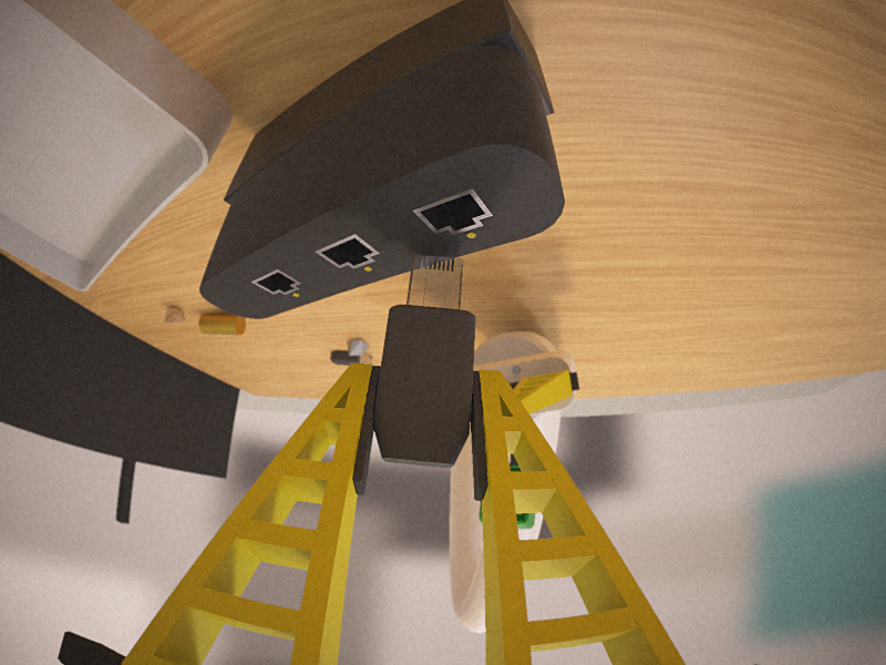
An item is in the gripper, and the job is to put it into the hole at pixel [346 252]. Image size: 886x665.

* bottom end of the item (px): (437, 263)
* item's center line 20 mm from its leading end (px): (429, 340)
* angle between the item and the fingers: 27°
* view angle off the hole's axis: 57°
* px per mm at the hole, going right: 3.9
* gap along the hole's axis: 0.004 m
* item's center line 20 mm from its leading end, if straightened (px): (432, 341)
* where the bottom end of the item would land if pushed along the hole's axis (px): (438, 250)

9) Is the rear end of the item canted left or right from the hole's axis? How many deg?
2° left

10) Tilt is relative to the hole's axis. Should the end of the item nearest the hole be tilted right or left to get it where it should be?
left

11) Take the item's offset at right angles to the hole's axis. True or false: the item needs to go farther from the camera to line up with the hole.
True

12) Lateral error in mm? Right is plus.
23 mm

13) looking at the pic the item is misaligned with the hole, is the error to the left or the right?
to the right

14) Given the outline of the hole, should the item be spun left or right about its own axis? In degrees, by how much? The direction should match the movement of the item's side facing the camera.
34° left
